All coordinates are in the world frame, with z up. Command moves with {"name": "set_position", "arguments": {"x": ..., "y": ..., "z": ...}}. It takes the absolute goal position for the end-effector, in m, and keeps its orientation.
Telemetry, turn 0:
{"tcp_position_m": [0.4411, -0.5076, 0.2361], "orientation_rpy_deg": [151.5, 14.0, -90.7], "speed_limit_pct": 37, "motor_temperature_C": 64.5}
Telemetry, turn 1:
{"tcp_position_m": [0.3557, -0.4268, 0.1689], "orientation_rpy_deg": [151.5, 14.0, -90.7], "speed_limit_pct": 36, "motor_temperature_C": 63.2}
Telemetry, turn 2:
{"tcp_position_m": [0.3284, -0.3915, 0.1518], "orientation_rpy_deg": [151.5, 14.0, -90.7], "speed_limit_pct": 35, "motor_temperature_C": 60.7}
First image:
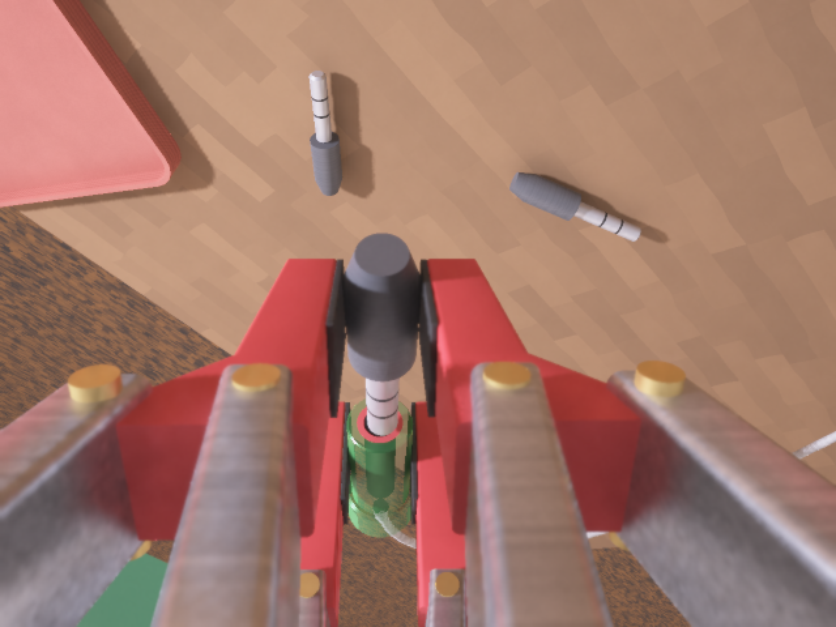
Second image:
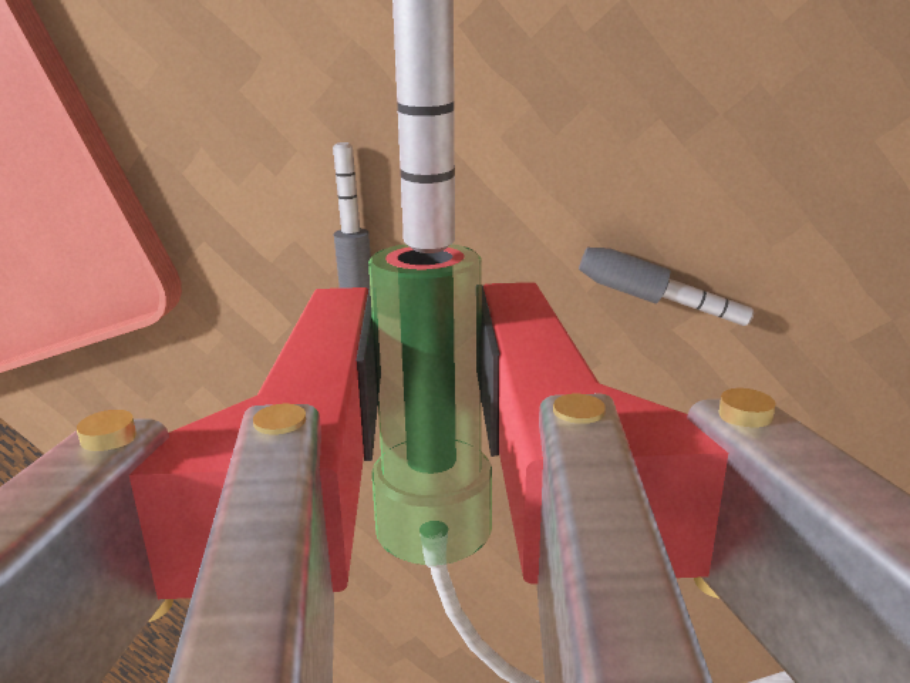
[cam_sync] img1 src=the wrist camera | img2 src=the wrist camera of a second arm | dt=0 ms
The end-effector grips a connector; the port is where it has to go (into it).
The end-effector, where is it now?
[0.3284, -0.3915, 0.1518]
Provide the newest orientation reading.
[151.5, 14.0, -90.7]
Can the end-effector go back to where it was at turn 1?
{"name": "set_position", "arguments": {"x": 0.3557, "y": -0.4268, "z": 0.1689}}
